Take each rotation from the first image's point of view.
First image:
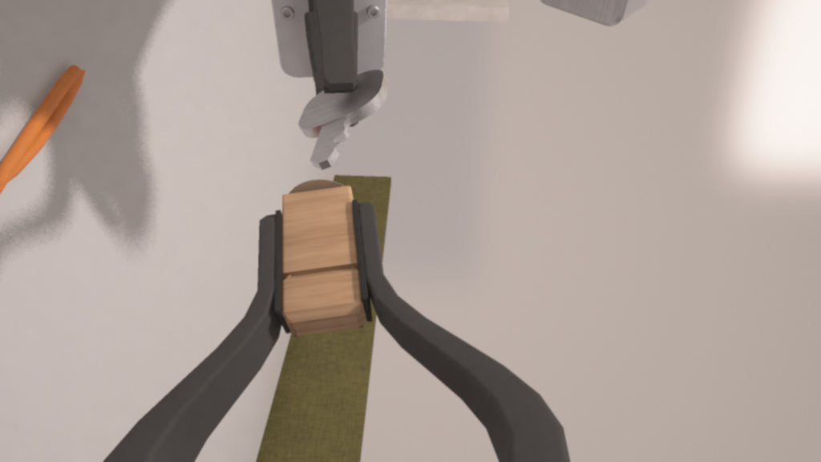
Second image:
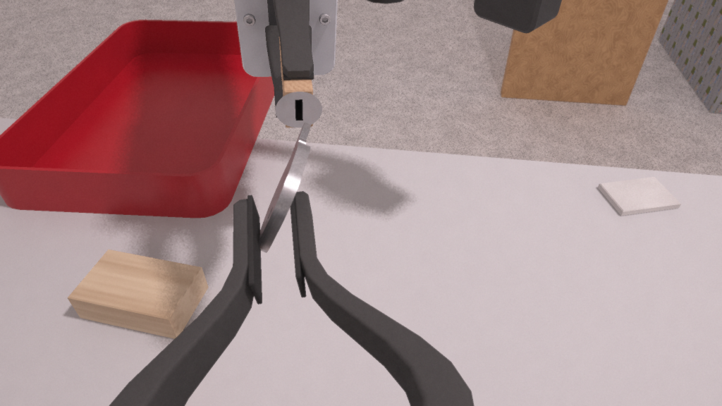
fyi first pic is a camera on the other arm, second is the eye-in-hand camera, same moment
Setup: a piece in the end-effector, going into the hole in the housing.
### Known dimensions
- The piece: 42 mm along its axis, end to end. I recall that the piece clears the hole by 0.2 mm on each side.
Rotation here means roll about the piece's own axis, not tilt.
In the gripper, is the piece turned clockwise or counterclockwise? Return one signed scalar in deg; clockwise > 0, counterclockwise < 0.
-29

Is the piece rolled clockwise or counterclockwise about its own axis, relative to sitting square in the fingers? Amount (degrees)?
counterclockwise, 29°
